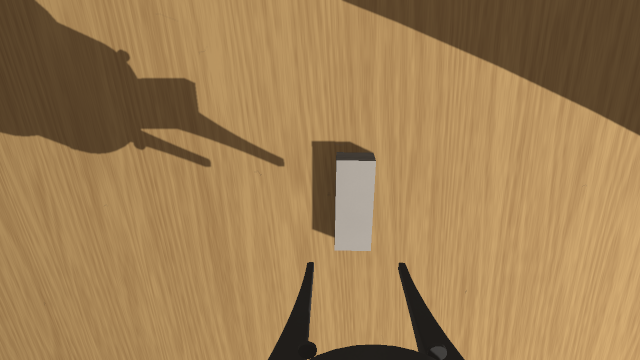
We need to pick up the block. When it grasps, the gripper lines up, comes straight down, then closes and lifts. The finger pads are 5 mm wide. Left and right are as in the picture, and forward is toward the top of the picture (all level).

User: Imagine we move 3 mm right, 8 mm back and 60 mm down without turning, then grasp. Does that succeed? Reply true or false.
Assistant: true

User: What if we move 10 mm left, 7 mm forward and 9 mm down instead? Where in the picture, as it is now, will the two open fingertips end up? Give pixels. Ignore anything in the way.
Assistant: (294, 241) and (375, 242)

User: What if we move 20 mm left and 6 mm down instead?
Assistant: (271, 257) and (352, 258)

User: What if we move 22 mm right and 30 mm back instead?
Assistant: (359, 319) and (439, 320)

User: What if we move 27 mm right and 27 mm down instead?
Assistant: (368, 236) and (442, 236)
